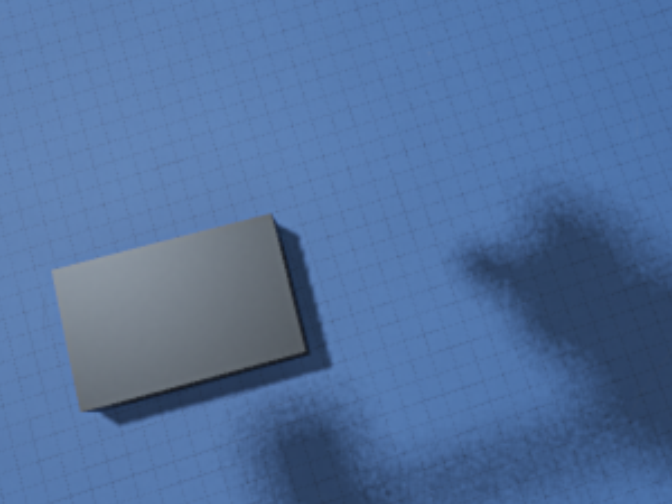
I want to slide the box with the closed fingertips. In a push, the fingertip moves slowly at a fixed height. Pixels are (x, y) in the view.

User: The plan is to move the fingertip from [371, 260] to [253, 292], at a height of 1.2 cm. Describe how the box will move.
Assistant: It slides along with almost no turn.
